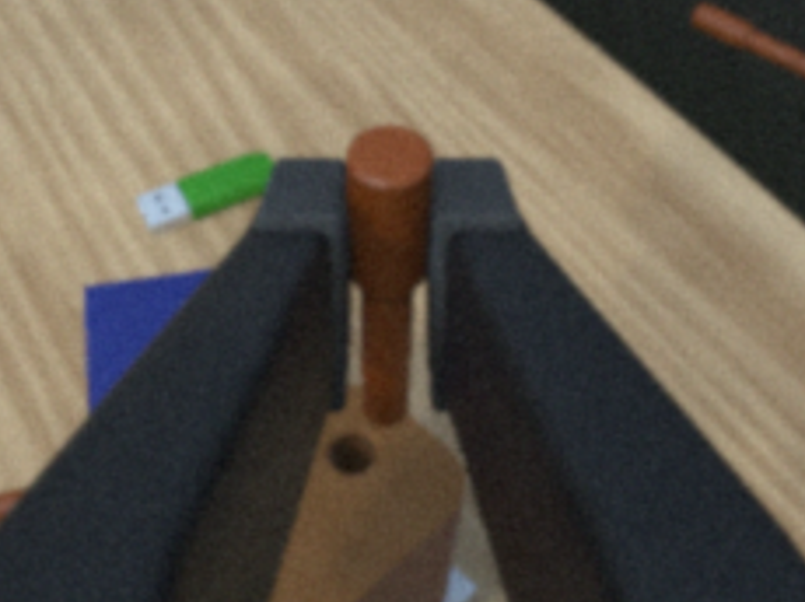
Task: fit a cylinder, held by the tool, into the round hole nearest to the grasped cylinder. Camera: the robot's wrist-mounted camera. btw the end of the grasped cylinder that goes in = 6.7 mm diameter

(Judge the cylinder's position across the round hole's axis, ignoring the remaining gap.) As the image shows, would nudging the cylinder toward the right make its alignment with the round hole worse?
Yes

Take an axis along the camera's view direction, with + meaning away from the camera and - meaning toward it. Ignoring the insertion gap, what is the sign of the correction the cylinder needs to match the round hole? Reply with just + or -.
-
